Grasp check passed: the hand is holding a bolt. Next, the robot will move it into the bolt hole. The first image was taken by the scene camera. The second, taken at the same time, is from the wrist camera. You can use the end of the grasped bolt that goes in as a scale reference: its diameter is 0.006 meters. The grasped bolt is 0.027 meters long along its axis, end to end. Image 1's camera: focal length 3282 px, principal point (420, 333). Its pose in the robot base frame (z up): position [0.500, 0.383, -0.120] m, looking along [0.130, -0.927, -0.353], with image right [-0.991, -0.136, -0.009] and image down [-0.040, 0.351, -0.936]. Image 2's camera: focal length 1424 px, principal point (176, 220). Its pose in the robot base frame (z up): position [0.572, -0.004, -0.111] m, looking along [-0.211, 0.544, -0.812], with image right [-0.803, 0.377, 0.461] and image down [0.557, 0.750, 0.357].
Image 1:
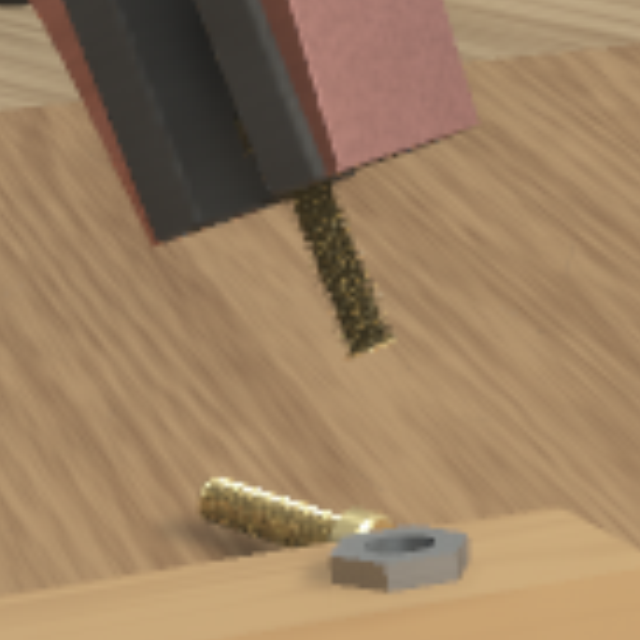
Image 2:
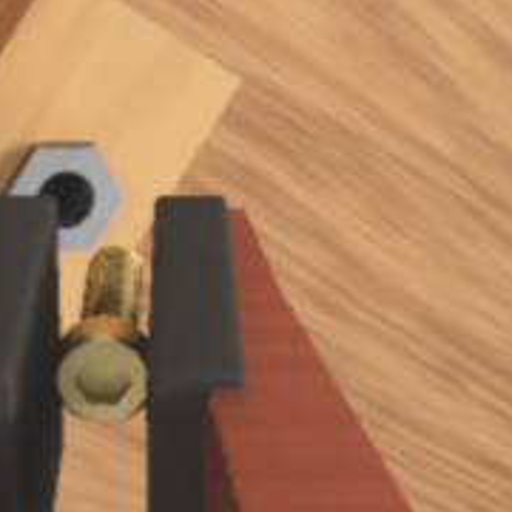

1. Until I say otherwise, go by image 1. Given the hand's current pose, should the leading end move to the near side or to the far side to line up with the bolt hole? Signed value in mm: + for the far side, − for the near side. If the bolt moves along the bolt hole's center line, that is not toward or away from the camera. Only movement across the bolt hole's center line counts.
2
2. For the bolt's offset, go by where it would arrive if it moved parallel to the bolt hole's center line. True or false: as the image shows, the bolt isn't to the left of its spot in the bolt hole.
False
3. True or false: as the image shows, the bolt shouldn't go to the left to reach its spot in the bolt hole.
True
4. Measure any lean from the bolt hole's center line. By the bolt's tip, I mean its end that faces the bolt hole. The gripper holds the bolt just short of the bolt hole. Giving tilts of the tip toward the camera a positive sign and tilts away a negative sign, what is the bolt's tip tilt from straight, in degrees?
+10°
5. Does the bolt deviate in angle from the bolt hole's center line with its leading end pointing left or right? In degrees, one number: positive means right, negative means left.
17
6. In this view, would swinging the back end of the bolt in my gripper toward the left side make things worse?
Yes
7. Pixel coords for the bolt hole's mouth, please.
(399, 544)
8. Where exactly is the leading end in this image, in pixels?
(372, 350)
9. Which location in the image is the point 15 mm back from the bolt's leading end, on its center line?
(318, 211)
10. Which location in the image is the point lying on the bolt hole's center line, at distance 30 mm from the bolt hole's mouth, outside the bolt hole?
(377, 256)
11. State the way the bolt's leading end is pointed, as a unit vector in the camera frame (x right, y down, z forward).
[0.36, 0.93, 0.03]
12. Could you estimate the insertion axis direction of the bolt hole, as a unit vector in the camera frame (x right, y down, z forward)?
[0.07, 0.98, 0.19]
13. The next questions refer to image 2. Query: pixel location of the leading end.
(115, 269)
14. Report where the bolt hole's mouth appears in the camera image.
(65, 200)
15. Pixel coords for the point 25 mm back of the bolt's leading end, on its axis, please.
(104, 371)
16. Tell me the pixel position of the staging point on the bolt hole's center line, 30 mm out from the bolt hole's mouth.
(142, 279)
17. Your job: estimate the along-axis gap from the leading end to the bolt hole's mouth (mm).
21 mm
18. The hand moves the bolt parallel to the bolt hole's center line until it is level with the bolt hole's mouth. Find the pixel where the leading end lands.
(65, 216)
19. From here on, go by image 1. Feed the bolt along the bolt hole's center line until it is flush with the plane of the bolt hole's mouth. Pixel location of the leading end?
(386, 548)
